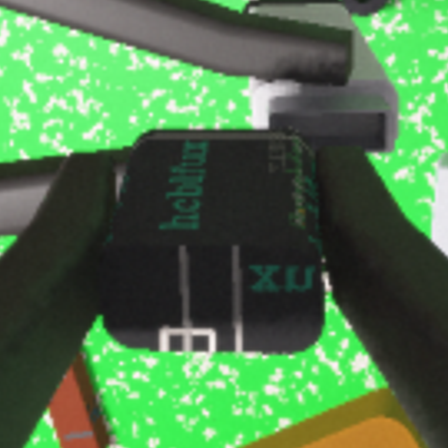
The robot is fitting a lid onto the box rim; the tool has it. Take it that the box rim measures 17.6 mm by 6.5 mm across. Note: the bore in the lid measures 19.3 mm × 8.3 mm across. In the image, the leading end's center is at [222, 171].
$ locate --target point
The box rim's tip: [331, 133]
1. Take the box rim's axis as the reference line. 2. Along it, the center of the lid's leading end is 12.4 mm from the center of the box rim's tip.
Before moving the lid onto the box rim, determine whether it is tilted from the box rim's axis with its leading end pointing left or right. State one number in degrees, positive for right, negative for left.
4
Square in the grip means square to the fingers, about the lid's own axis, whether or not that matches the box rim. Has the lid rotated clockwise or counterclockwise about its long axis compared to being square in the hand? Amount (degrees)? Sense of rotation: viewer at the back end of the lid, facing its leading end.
0°
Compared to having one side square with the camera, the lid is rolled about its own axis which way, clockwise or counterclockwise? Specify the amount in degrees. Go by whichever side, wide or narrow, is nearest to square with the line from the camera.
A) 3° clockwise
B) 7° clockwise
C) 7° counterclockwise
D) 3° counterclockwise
C
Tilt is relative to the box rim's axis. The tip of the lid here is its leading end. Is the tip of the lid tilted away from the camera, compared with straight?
No
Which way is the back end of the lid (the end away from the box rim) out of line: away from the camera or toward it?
Away from the camera
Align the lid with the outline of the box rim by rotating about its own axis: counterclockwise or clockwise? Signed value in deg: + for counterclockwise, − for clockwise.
1
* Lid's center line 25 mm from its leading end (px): [212, 277]
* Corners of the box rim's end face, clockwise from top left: [269, 112], [394, 109], [395, 153], [270, 156]
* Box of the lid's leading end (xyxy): [129, 126, 314, 216]
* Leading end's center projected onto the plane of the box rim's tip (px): [222, 143]
